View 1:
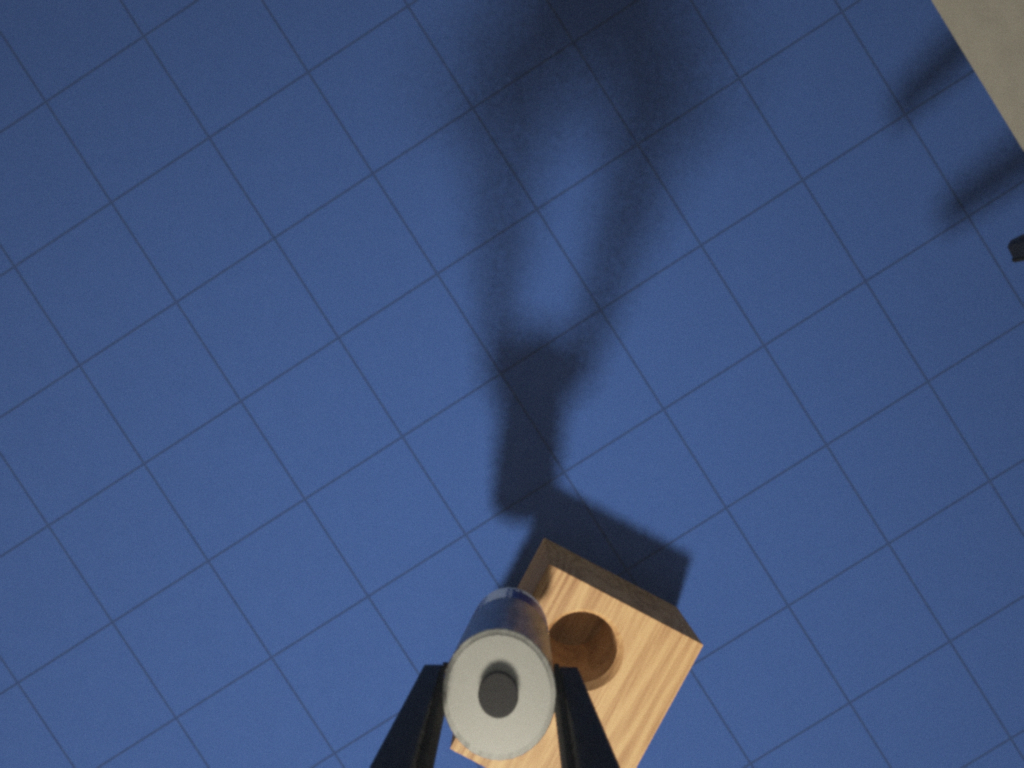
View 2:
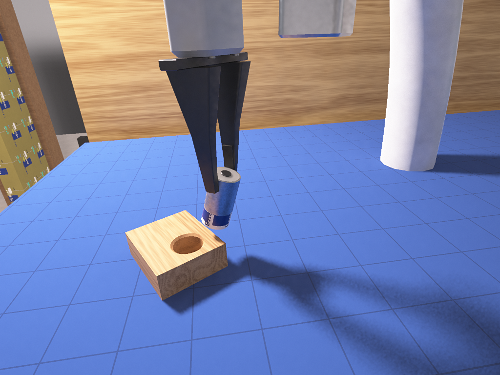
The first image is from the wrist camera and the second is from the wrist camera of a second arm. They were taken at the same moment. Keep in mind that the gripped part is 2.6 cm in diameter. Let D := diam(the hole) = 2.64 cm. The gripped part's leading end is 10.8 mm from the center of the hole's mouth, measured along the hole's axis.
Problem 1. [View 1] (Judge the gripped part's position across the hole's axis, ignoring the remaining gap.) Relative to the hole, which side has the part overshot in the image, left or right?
Left

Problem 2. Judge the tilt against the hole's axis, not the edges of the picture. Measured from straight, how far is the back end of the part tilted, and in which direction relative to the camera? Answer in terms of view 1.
16.5°, toward the camera

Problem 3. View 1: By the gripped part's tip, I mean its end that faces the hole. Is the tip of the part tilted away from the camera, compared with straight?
Yes

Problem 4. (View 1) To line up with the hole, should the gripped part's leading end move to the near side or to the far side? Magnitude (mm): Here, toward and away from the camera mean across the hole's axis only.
Far side, 17.2 mm

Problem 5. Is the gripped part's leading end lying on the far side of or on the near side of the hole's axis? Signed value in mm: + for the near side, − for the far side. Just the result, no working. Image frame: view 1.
17.2

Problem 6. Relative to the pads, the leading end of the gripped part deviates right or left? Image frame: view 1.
Right

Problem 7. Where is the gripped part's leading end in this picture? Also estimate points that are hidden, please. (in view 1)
[509, 629]

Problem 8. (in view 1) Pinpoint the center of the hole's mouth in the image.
[582, 650]

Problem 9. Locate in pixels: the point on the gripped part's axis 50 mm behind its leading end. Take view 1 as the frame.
[498, 692]

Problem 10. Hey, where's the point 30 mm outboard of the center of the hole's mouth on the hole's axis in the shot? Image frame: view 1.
[597, 715]

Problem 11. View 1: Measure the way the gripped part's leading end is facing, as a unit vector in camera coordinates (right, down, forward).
[0.04, 0.26, 0.96]

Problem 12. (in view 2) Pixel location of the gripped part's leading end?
[215, 220]

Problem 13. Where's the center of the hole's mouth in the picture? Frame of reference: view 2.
[187, 243]

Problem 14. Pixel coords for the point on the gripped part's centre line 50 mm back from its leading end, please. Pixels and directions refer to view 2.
[225, 174]

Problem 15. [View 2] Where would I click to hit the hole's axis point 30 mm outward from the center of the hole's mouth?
[182, 213]

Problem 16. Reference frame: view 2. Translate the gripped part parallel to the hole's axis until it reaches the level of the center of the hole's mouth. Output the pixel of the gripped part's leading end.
[216, 230]

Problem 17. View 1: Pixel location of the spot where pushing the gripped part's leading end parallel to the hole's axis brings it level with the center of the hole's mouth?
[509, 611]

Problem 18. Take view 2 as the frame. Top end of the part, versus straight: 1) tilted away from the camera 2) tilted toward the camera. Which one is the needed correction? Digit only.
1

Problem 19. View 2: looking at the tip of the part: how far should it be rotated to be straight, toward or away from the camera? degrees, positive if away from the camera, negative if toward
-8.3°

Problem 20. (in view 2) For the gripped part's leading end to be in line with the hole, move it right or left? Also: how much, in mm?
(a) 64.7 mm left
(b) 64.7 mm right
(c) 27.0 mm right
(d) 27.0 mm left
d

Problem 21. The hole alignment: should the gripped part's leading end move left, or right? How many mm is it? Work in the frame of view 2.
Left, 27.0 mm
